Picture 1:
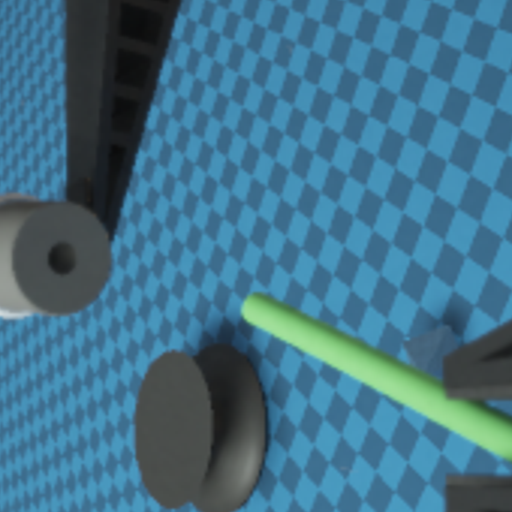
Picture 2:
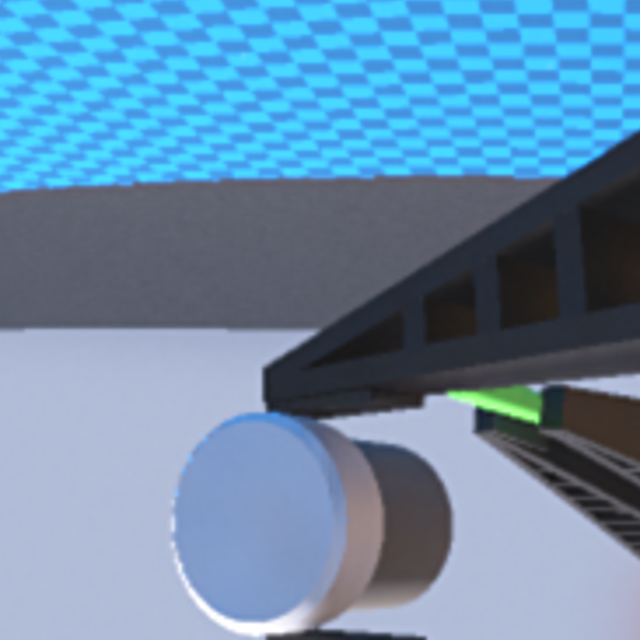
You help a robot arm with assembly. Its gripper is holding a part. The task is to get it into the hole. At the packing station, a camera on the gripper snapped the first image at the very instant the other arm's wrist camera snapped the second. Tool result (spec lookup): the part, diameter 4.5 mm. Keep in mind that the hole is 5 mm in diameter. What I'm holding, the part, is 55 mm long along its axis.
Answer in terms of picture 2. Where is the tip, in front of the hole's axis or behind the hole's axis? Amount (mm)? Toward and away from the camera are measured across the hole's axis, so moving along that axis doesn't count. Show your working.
Picture 2: tip at [457, 379], hole at [383, 526]
Picture 1: tip at [253, 305], hole at [62, 258]
Let g be the gap along the axis, d the offset away from picture 2's camera, and s the offset downward in picture 2
s ≈ -17.8 mm
In picture 2 it looks 9.1 mm out along the axis: 0.52 g - 0.85 d - 0.11 s = 9.1
In picture 1 it looks 4.6 mm across the axis (down is positive): 1.0 d + 0.09 s = 4.6
Solving: g = 23.9 mm, d = 6.2 mm
Answer: behind, 6.2 mm
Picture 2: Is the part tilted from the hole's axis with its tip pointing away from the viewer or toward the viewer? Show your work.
Tip at [457, 379]
50 mm back along its center line: [538, 407]
If it were straight, that would be at [602, 414]
The difference has a component of 61.1 px away from the viewer
At about 5.59 px/mm, that's 61.1 / 5.59 = 10.9 mm
Its back end leans asin(10.9 / 50) = 13° that way, so its tip points toward the viewer
Answer: toward
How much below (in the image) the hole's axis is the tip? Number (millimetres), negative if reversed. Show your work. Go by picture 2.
Tip at [457, 379], hole at [383, 526]
Gap along the axis ≈ 23.9 mm
Pushed straight in, it lands at [355, 357]
Its miss has a component of 164.6 px toward the top of the picture
Scale that way ≈ 9.26 px/mm
Offset = 164.6 / 9.26 = 17.8 mm
Answer: -17.8
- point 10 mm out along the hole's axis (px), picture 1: [94, 260]
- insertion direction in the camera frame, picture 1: [-0.53, -0.18, 0.83]
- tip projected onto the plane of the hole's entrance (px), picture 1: [162, 294]
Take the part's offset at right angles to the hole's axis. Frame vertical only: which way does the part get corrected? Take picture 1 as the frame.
Toward the top
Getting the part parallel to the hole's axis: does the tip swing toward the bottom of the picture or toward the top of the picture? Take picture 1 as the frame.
down
